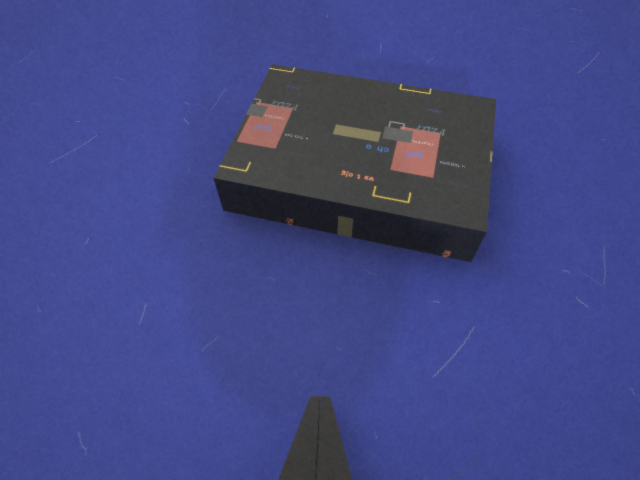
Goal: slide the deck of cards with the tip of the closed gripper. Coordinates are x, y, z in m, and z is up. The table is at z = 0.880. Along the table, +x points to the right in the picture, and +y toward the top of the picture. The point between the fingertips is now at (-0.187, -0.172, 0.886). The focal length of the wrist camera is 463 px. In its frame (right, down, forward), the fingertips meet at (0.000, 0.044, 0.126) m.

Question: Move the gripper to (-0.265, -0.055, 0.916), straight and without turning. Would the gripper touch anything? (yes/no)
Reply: no
